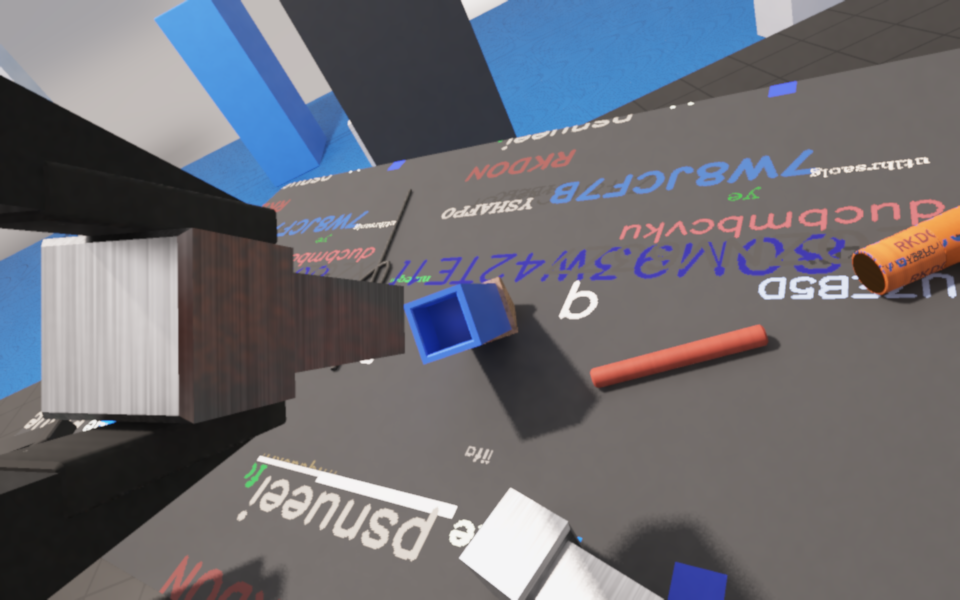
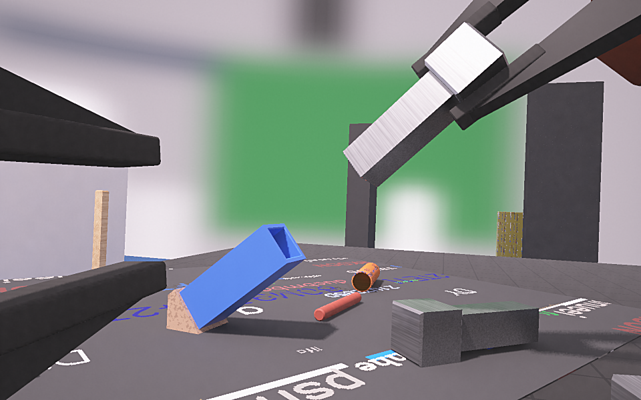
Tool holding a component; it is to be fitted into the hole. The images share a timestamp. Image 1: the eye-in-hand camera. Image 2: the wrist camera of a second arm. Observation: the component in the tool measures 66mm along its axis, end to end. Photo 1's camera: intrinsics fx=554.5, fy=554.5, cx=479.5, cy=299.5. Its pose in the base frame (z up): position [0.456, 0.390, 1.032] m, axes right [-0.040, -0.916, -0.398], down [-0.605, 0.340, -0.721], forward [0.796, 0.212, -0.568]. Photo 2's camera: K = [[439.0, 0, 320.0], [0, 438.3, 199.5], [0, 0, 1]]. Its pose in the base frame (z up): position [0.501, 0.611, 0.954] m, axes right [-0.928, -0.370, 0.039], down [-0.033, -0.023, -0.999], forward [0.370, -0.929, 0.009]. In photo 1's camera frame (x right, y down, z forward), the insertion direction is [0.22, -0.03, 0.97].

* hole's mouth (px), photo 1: (441, 324)
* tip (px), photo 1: (374, 320)
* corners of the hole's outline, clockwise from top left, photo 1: (411, 309), (455, 292), (472, 340), (427, 355)
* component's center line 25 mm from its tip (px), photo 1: (312, 322)
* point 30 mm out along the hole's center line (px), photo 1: (406, 333)
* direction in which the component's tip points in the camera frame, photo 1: [0.26, 0.02, 0.97]
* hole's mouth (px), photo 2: (285, 242)
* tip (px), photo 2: (360, 169)
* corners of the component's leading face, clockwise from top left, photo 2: (342, 151), (359, 163), (377, 187), (360, 177)
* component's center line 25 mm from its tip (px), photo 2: (406, 127)
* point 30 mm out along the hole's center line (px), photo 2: (337, 201)
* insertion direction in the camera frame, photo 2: [-0.75, 0.59, 0.29]
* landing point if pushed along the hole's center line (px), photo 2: (279, 233)
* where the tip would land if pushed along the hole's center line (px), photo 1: (435, 310)

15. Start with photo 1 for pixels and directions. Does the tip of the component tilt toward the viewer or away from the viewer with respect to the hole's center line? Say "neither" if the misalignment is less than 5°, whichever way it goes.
neither

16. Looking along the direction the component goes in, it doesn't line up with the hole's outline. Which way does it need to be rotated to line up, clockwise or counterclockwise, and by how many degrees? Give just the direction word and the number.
counterclockwise 18

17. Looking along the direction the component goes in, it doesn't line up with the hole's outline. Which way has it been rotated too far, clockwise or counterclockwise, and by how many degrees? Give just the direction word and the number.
clockwise 18

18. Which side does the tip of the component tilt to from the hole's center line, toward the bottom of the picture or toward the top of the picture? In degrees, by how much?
4° down

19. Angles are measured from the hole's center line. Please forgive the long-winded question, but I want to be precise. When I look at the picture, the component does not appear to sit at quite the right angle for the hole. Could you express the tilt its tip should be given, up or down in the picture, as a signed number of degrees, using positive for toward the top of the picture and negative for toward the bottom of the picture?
+4°

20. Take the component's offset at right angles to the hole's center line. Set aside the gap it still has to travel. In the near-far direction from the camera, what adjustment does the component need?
Move it nearer the camera.

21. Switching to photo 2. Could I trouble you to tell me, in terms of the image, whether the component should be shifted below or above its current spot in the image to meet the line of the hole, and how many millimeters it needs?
Below, 4.7 mm

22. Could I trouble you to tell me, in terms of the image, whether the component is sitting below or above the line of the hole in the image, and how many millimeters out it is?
Above, 4.7 mm

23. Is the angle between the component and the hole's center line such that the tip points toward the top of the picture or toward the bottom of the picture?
down
